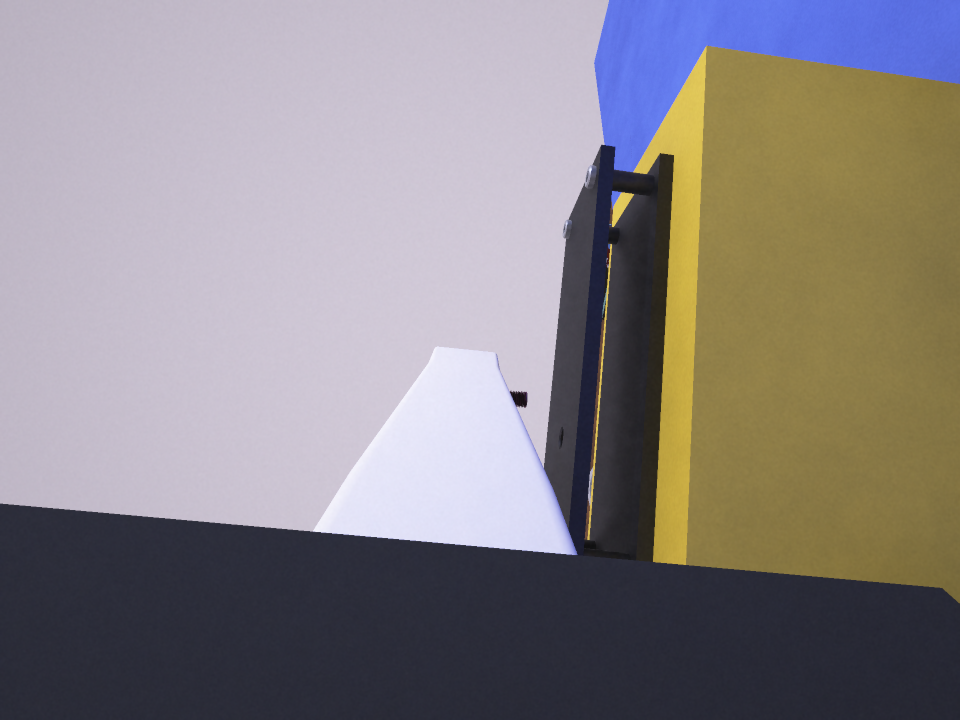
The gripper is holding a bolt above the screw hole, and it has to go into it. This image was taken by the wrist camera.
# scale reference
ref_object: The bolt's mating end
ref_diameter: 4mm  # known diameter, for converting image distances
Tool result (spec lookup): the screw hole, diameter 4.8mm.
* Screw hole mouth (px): (560, 437)
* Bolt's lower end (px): (526, 399)
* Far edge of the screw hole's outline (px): (559, 437)
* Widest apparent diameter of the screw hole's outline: 20 px
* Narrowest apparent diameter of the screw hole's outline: 4 px
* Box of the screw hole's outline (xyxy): [558, 428, 563, 447]
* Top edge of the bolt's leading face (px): (526, 391)
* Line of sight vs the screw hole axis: 80 deg
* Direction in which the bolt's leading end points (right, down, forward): [1.00, 0.07, 0.06]
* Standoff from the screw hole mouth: 10 mm
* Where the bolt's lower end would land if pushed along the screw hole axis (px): (567, 405)

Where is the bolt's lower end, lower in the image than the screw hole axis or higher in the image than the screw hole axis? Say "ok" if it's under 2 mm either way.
Higher

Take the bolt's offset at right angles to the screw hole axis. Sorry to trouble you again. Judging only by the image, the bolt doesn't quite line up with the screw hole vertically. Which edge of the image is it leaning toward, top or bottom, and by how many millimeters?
Top, 8 mm

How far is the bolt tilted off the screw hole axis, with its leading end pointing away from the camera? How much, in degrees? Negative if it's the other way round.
2
